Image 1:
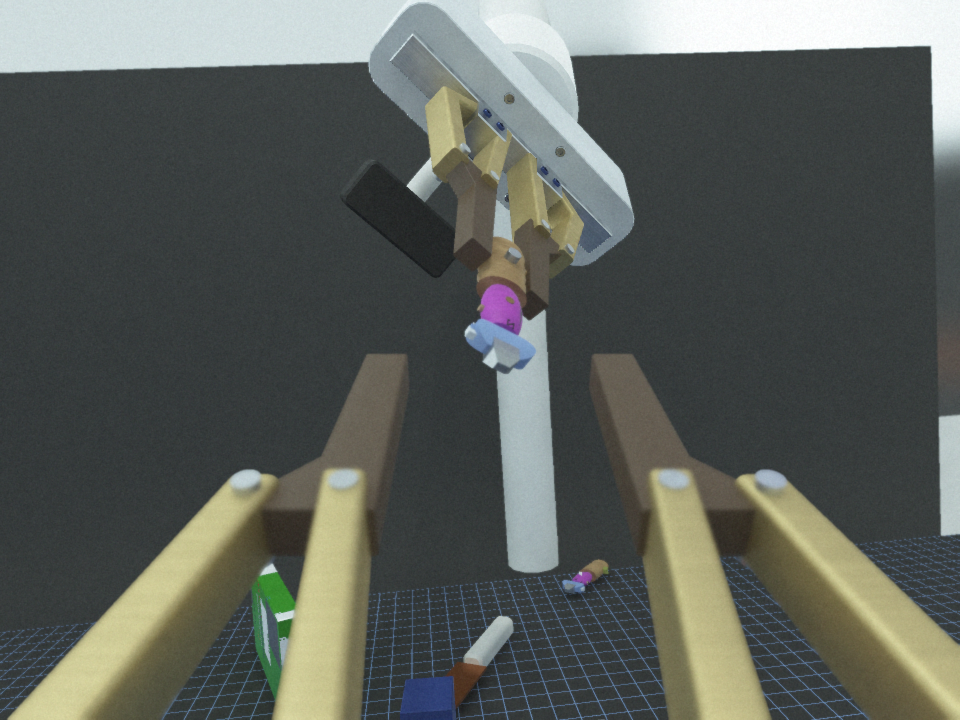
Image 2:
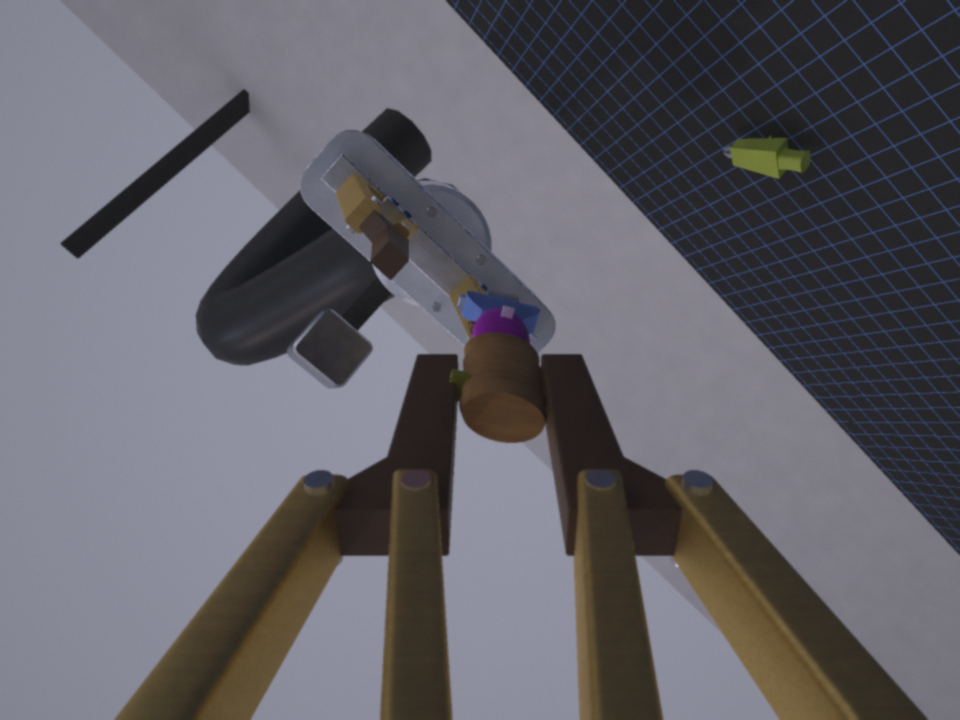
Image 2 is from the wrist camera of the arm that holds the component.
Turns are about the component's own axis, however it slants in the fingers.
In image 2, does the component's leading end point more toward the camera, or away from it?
away

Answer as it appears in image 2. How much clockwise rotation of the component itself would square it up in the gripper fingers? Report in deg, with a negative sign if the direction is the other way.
-14

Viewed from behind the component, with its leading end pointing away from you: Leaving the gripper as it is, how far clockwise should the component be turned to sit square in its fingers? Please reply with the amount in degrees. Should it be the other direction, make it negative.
-14

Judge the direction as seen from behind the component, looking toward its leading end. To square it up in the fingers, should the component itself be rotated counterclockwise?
yes
